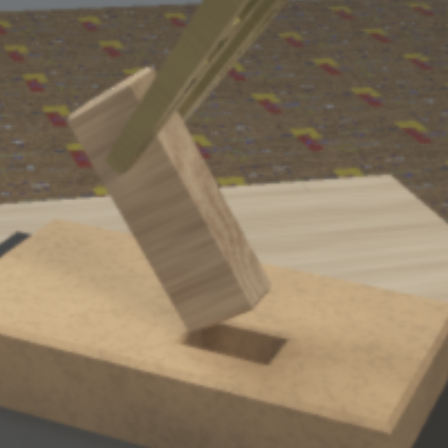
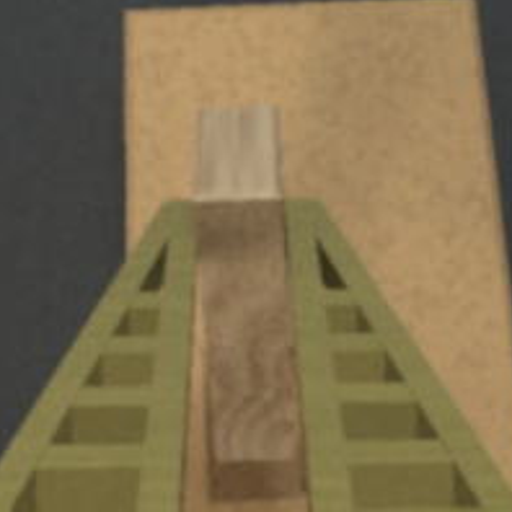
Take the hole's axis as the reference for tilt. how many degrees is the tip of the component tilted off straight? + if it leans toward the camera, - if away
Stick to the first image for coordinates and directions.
+12°
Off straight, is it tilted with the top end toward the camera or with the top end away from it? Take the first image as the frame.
Top away
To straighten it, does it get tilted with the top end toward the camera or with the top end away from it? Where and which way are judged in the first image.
Top toward
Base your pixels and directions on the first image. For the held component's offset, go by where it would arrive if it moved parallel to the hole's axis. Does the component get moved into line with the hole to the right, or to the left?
right
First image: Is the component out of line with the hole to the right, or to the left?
left
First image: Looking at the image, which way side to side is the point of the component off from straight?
Right
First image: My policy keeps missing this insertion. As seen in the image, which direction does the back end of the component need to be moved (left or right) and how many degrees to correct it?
Right, 33 degrees
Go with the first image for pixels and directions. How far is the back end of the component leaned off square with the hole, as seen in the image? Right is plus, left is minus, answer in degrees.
-33°
